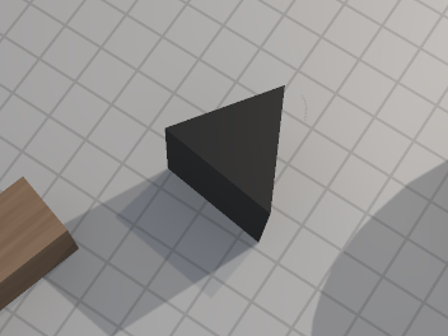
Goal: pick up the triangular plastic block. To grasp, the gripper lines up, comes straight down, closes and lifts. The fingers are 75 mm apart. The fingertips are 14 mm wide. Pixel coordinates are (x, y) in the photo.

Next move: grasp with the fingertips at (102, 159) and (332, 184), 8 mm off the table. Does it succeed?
Yes
